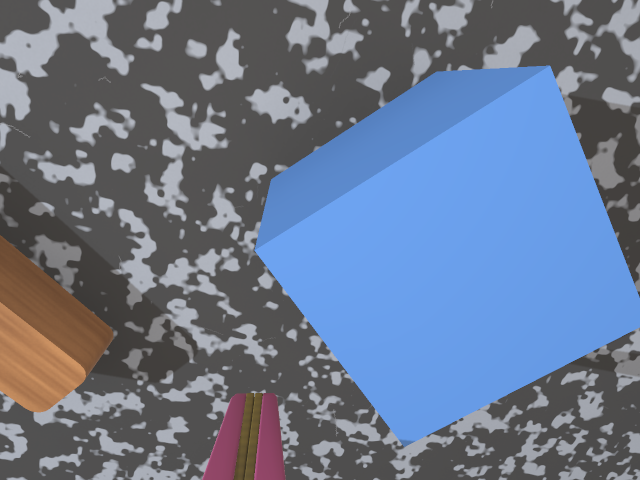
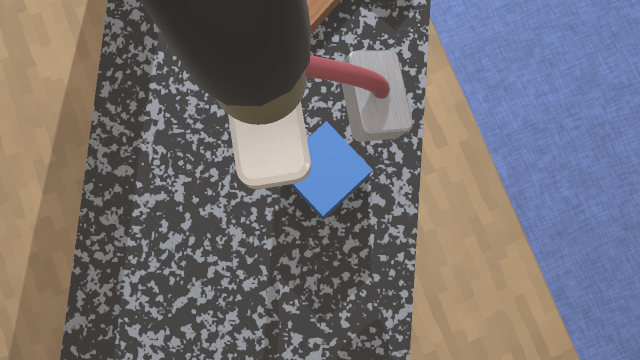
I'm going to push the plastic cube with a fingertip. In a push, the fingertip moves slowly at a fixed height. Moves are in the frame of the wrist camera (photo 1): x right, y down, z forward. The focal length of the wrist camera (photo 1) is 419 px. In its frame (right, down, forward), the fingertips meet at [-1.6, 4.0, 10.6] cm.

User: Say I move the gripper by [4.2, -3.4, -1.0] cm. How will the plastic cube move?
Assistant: It slides along with almost no turn.

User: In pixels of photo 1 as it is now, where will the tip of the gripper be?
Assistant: [430, 267]
